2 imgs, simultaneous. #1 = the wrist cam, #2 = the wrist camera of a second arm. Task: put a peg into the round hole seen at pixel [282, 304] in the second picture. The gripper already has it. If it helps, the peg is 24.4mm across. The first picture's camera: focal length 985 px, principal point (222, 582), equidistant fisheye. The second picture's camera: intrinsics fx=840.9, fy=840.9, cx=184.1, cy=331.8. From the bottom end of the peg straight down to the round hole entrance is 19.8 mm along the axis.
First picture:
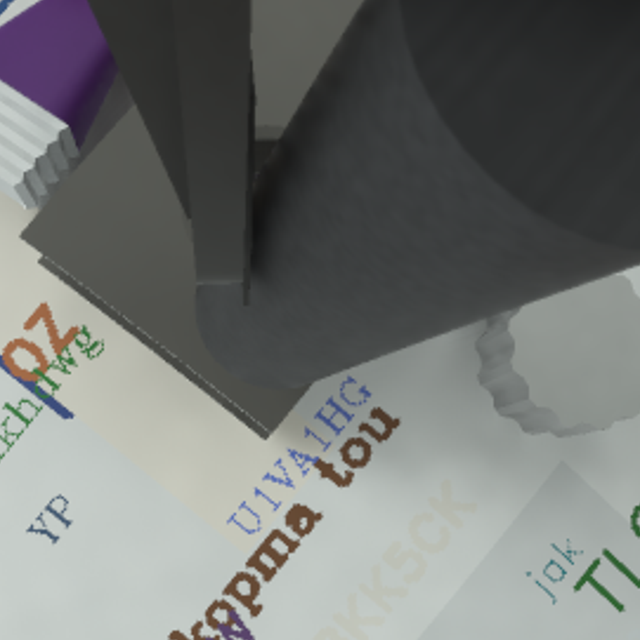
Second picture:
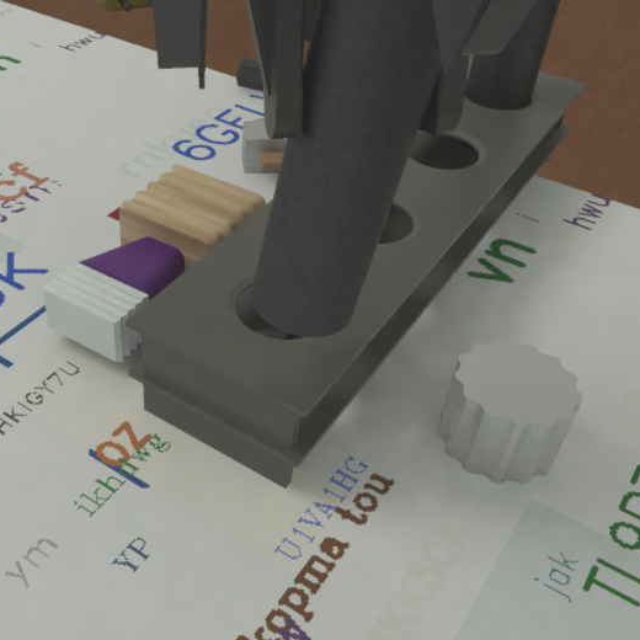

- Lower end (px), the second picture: (301, 301)
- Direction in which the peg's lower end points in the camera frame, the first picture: [-0.13, -0.11, 0.98]
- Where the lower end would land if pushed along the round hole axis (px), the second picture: (293, 361)
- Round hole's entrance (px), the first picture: (269, 204)
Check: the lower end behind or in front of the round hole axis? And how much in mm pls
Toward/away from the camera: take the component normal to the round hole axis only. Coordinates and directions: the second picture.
21.7 mm in front
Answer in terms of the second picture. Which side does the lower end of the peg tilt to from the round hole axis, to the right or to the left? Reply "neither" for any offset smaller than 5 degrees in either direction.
Left
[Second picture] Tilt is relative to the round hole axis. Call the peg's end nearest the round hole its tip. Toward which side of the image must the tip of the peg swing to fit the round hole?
Right
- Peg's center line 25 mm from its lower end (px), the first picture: (315, 275)
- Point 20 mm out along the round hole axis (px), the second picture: (289, 244)
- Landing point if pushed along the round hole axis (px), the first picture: (269, 330)
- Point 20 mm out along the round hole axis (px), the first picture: (276, 166)
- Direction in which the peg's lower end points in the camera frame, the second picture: [-0.12, 0.72, 0.68]
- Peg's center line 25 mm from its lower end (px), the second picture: (327, 214)
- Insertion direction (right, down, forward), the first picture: [-0.01, -0.08, 1.00]
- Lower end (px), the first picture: (277, 307)
